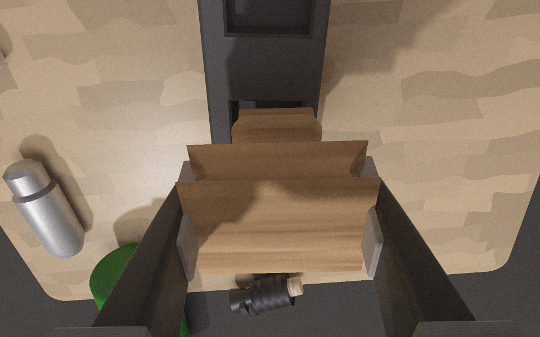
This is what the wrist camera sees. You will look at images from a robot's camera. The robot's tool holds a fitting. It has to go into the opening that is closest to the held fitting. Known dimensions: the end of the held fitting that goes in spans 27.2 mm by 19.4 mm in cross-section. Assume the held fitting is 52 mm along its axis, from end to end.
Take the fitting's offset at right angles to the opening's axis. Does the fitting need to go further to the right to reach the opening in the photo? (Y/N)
N
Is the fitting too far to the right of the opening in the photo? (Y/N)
Y
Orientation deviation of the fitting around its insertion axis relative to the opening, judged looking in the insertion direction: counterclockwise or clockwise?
counterclockwise
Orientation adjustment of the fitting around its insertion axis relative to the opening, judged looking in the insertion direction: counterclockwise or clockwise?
clockwise
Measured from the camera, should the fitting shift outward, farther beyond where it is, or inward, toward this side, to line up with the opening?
Outward
